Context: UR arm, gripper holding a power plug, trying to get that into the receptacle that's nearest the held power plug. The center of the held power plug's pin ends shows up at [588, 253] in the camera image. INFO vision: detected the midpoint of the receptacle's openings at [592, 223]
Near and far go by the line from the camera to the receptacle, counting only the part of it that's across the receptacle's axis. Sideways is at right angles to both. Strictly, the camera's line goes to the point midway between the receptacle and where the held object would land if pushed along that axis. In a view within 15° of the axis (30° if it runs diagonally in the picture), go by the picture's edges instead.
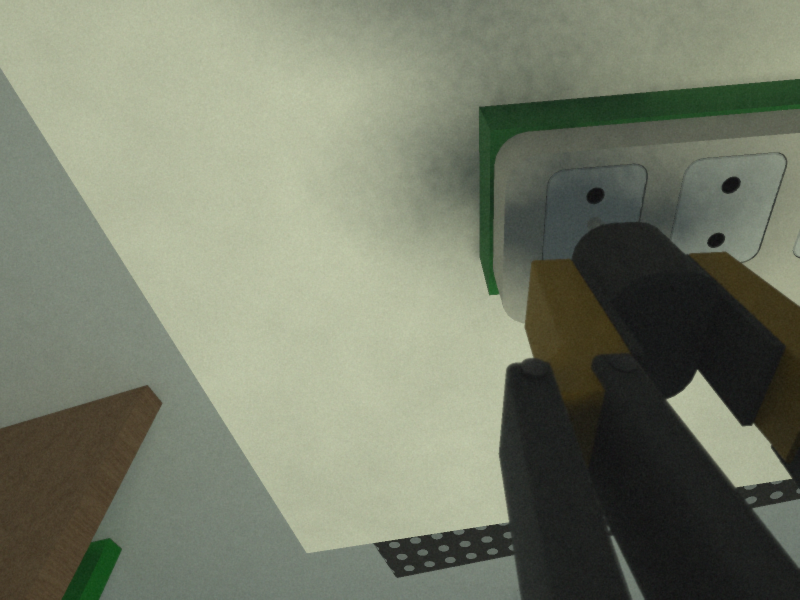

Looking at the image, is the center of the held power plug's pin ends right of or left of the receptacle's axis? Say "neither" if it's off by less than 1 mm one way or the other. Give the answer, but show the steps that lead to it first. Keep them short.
Tip at [588, 253], receptacle at [592, 223]
Gap along the axis ≈ 18.4 mm
Pushed straight in, it lands at [572, 225]
Its miss has a component of 17.6 px left
Scale that way ≈ 3.32 px/mm
Offset = 17.6 / 3.32 = 5.3 mm
So: Left
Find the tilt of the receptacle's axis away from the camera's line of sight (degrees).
32
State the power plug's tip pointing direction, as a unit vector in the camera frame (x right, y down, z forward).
[-0.03, -0.53, 0.85]
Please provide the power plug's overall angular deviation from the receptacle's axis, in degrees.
3
